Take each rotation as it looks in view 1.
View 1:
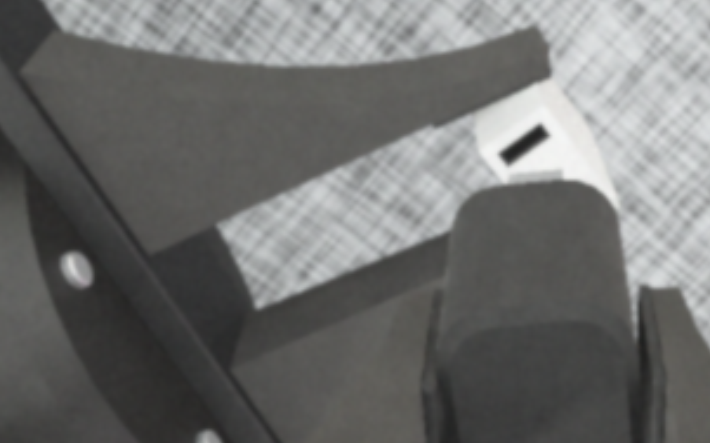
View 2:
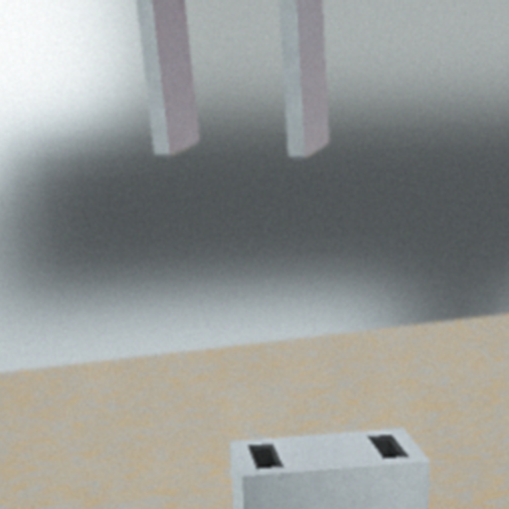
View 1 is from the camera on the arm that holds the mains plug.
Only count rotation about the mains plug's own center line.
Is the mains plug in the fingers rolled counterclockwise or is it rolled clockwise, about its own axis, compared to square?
counterclockwise
